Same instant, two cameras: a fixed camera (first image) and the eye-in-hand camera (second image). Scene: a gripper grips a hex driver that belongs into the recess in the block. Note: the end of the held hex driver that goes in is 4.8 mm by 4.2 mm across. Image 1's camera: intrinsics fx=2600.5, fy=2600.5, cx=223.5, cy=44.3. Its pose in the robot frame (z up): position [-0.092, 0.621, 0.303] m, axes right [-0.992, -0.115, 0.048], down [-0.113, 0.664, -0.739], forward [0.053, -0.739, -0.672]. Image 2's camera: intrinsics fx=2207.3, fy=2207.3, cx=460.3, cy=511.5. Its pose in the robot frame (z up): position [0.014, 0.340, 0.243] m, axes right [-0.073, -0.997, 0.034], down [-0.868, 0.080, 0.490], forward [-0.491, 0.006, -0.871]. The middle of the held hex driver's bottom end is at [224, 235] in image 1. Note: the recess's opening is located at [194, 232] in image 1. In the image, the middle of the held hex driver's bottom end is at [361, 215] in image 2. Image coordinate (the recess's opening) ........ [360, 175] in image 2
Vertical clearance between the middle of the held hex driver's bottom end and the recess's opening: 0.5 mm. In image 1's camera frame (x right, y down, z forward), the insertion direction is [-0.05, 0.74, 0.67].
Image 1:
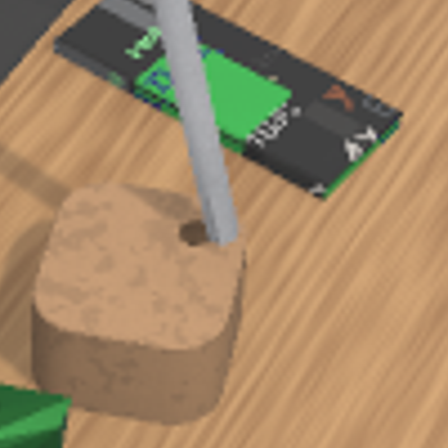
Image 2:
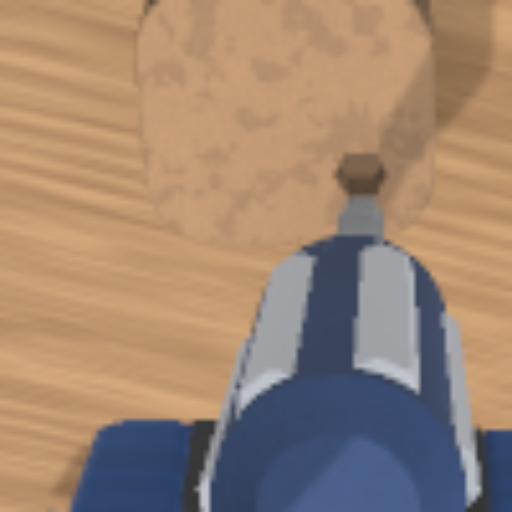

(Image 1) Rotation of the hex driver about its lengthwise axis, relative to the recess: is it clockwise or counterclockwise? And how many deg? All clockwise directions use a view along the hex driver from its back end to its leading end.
Can't tell exactly from this view: somewhere between 6.0° clockwise and 23.0° counterclockwise. I'd look again from closer, or from another side.
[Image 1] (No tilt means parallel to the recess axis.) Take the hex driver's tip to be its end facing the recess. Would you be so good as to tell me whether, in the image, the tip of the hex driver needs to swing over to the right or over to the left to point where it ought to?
It needs to swing 12.0° over to the left.
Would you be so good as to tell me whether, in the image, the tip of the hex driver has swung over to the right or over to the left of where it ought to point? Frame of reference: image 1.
It has swung 12.0° over to the right.
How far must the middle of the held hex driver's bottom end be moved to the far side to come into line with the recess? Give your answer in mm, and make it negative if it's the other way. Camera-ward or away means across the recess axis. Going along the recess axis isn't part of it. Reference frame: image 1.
0.7
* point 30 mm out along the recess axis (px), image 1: [203, 88]
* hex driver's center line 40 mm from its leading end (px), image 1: [178, 34]
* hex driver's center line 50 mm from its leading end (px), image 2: [353, 312]
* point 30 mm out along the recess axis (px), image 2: [358, 286]
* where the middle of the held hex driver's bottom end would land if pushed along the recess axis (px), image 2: [361, 213]
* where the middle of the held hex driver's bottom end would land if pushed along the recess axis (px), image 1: [223, 237]
